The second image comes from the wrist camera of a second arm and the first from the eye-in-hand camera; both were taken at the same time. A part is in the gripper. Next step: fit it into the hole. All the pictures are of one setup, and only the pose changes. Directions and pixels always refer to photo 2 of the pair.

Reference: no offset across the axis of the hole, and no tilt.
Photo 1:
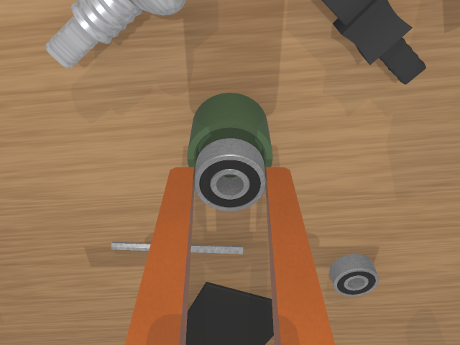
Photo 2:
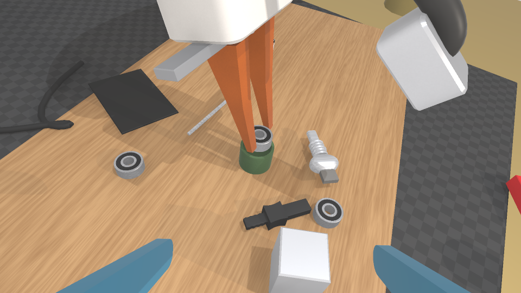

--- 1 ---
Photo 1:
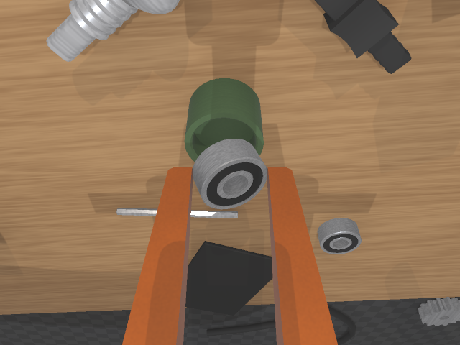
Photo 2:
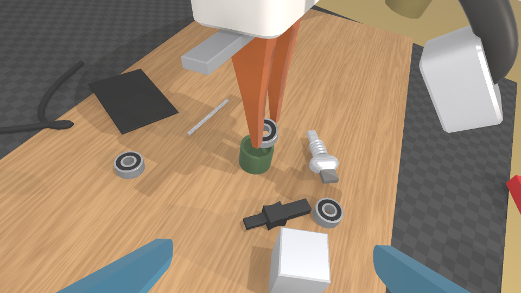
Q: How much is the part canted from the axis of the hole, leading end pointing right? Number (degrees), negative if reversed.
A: 7.2
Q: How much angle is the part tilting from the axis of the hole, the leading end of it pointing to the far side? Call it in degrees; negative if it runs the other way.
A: 19.8
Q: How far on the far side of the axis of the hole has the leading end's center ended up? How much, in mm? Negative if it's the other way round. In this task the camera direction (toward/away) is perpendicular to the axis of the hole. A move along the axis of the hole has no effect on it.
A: -2.0
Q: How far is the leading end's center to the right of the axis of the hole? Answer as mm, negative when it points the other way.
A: 4.0
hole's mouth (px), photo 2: (257, 145)

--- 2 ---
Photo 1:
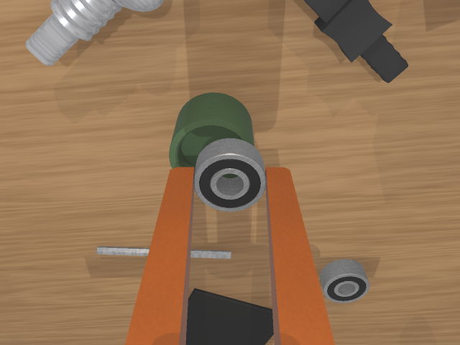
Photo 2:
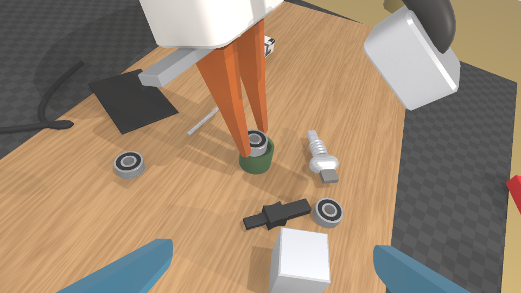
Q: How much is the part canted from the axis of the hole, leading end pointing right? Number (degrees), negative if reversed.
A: 0.1
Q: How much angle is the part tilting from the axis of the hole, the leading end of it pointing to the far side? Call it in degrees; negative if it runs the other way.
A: -0.1
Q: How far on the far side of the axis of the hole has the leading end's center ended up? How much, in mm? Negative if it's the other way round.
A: -4.8
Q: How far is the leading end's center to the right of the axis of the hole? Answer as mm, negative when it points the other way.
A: -3.3
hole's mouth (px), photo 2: (257, 145)

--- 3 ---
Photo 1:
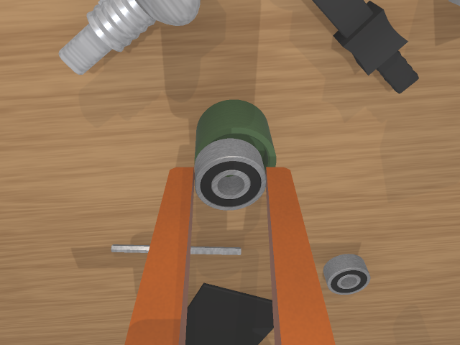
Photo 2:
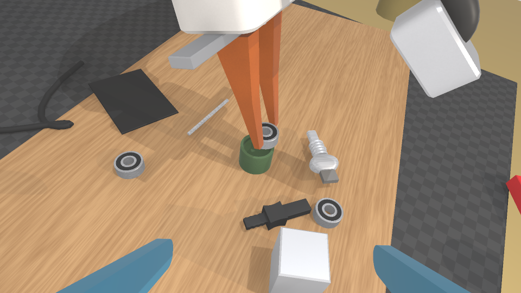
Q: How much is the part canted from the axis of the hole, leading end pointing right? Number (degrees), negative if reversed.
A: 3.5
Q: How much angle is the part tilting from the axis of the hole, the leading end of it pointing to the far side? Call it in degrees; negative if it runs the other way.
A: 1.2
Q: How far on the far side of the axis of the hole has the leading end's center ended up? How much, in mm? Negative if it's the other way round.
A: 1.1
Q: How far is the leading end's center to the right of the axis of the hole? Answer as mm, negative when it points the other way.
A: 4.8
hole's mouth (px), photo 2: (257, 145)

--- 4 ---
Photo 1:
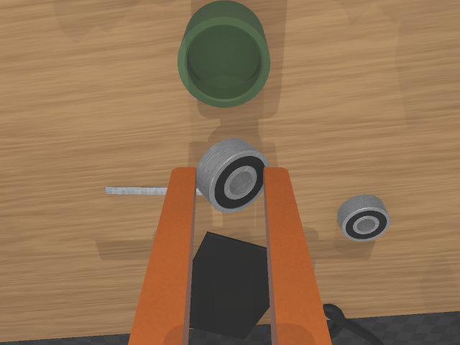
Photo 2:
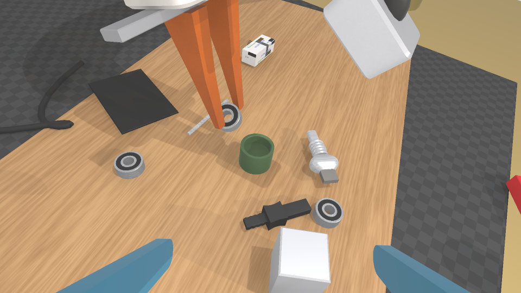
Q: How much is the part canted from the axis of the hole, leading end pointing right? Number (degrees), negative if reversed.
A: 11.9
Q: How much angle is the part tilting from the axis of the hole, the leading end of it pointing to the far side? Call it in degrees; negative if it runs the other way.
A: 29.3
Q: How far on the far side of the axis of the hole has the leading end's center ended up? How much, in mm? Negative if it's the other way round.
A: 12.5
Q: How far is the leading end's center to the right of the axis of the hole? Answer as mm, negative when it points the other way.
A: -25.1
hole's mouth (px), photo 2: (257, 145)
